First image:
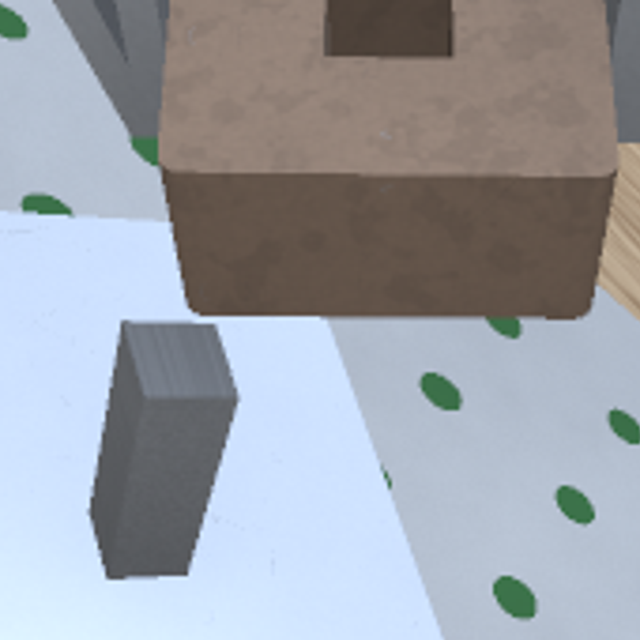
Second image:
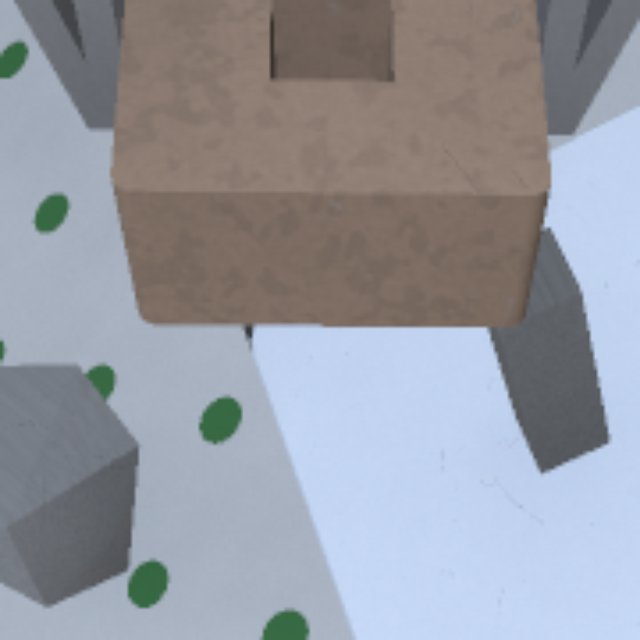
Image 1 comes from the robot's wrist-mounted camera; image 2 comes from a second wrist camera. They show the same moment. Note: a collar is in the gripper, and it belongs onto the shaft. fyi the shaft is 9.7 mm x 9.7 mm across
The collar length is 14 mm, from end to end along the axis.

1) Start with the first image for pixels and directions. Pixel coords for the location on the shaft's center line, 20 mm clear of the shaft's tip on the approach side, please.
(220, 188)

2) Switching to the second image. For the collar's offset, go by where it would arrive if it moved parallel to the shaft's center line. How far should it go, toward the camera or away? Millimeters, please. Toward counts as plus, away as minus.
-0.9 mm

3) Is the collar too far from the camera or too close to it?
Too close to the camera, by 0.9 mm.

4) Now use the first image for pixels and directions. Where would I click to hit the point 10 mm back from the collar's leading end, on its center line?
(389, 65)

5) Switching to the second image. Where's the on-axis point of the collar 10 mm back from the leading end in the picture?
(331, 85)

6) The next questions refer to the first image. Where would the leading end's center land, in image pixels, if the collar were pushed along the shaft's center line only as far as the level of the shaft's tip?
(320, 363)

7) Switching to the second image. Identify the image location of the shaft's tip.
(524, 279)

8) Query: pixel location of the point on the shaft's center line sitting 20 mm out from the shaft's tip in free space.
(488, 137)

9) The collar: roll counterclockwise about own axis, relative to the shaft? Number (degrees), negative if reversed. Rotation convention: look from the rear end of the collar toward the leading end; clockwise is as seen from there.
-17

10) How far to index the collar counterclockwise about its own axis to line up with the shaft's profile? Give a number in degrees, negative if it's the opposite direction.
17

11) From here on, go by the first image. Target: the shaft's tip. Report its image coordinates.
(180, 359)

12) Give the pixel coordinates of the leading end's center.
(389, 169)

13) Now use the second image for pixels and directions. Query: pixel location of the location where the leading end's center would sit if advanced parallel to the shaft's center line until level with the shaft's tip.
(398, 338)

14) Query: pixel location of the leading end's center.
(332, 183)

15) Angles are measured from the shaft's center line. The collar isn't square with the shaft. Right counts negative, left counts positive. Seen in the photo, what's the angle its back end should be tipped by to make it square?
19°

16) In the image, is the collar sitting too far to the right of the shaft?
No

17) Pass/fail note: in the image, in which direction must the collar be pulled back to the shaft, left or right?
Right

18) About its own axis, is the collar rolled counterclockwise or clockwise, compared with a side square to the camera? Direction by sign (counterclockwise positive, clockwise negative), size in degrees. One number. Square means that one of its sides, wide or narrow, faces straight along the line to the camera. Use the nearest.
0

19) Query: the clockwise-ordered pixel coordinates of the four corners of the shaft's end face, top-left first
(468, 267), (549, 226), (581, 291), (498, 332)
